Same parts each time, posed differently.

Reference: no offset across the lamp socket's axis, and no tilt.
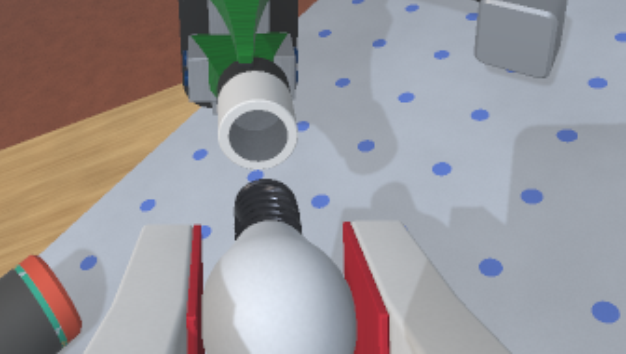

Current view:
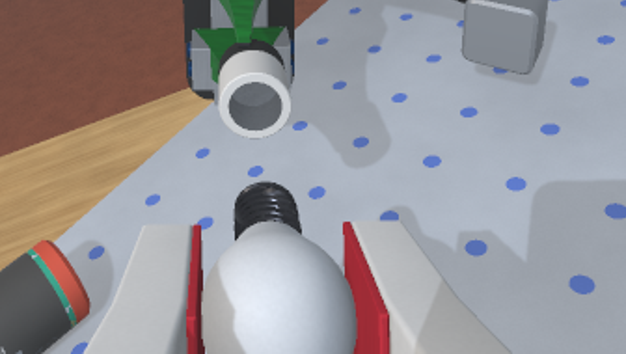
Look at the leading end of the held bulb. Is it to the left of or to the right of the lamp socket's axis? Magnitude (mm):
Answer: 0 mm
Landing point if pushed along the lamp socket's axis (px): [254, 106]

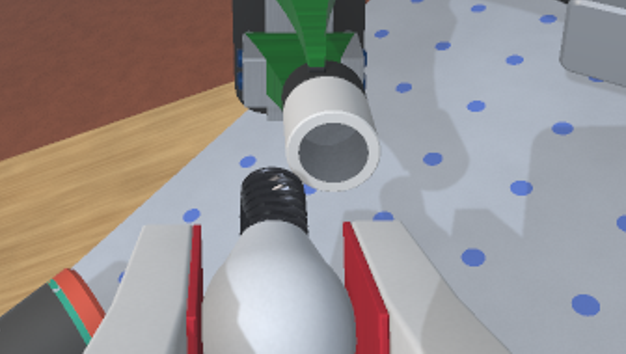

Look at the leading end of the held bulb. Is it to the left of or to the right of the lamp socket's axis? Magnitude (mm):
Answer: Left, 14 mm
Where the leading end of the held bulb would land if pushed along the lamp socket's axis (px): [272, 179]

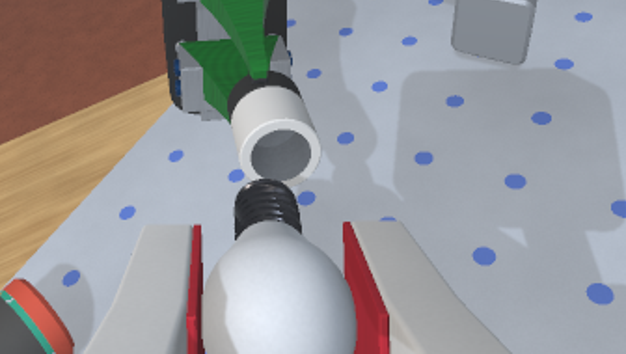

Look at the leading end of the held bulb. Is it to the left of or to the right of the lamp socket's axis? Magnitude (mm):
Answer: Left, 7 mm
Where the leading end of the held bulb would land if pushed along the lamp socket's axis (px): [251, 152]

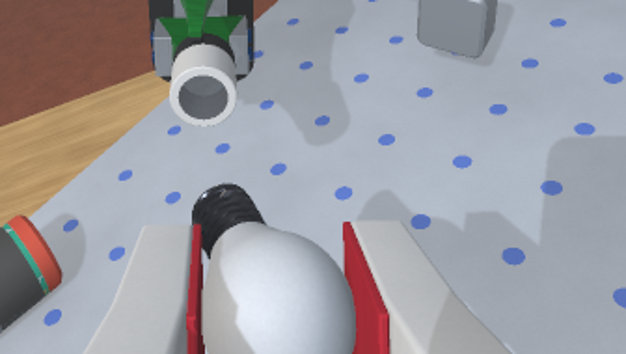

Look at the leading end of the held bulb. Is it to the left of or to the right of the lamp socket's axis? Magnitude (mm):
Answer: Right, 4 mm
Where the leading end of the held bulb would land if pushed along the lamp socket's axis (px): [218, 74]

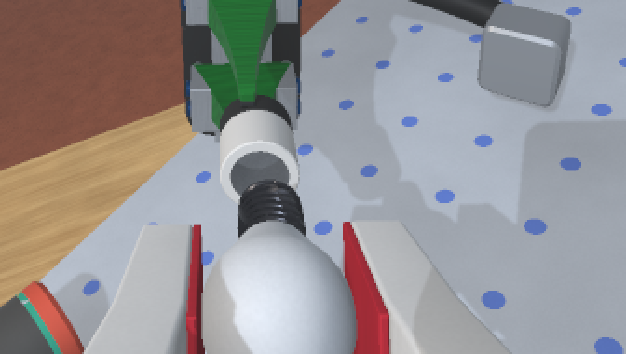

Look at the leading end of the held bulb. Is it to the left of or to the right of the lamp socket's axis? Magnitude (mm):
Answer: Right, 2 mm
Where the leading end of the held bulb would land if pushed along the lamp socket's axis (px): [263, 143]
